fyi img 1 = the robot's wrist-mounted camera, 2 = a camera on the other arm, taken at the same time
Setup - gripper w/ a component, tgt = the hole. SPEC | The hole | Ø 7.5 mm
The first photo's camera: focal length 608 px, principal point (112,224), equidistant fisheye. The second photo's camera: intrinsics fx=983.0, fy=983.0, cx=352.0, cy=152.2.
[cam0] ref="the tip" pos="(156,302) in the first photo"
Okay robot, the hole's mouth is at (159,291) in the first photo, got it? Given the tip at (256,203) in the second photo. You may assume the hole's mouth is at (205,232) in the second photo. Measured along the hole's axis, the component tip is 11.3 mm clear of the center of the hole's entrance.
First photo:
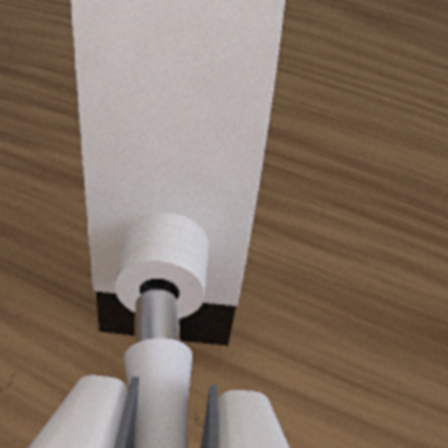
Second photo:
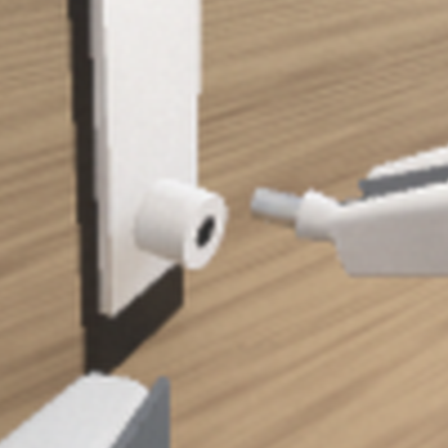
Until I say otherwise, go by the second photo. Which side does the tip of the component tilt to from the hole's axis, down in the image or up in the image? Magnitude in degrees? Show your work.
Tip at (256,203)
10 mm back along its center line: (303,215)
If it were straight, that would be at (300,217)
The difference has a component of 3.8 px up in the image
At about 5.07 px/mm, that's 3.8 / 5.07 = 0.7 mm
Its tail end leans asin(0.7 / 10) = 4° that way, so its tip points down in the image
So: down, 4°
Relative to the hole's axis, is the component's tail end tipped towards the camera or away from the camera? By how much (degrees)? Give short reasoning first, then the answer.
If it were straight, the component would be seen about 66° from end-on
It's seen about 74° from end-on
Its tail end leans 74 - 66 = 8° away from the camera, so its tip points towards the camera
So: away, 8°
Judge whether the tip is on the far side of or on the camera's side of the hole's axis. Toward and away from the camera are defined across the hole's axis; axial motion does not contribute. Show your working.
The second photo: tip at (256,203), hole at (205,232)
The first photo: tip at (156,302), hole at (159,291)
Let g be the gap along the axis, d the offset away from the second photo's camera, and s the offset downward in the second photo
s ≈ -9.0 mm
In the second photo it looks 7.5 mm out along the axis: 0.9 g + 0.44 d + 0.01 s = 7.5
In the first photo it looks -0.2 mm across the axis (right is positive): 0.85 d - 0.53 s = -0.2
Solving: g = 11.3 mm, d = -5.8 mm
So: camera's side
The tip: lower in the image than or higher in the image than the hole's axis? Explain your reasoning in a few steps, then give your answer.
Tip at (256,203), hole at (205,232)
Gap along the axis ≈ 11.3 mm
Pushed straight in, it lands at (208,186)
Its miss has a component of 43.9 px up in the image
Scale that way ≈ 4.86 px/mm
Offset = 43.9 / 4.86 = 9.0 mm
So: higher
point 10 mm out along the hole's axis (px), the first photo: (152,336)
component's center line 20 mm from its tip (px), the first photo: (159,418)
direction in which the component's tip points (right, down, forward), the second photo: [-0.95, -0.23, 0.20]
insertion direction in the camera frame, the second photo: [-0.90, -0.28, 0.33]
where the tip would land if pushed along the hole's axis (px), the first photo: (164,250)
